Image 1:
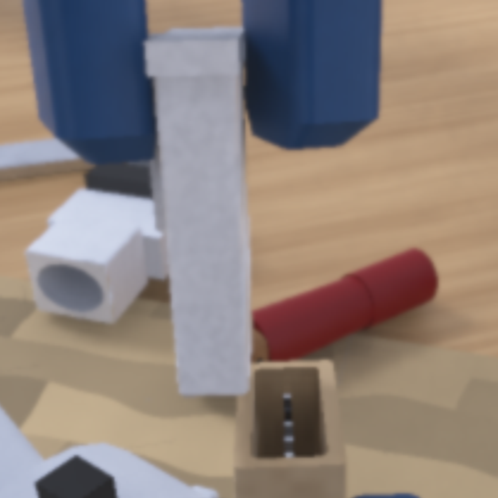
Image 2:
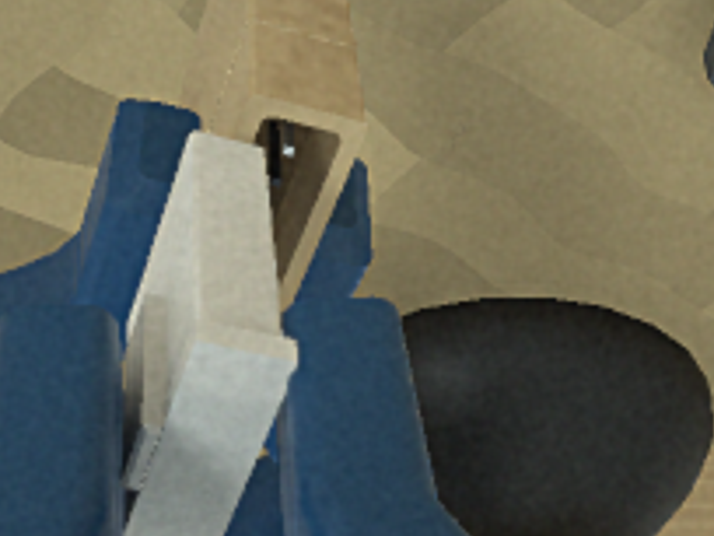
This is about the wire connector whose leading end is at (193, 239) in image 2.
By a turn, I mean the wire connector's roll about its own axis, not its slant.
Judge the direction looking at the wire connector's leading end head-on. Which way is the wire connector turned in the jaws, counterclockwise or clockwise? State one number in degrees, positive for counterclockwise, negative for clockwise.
+17
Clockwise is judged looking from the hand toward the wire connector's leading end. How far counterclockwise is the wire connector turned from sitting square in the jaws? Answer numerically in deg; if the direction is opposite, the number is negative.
-17
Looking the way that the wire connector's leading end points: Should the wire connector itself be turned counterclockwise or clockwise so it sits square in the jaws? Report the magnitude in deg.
17 deg counterclockwise
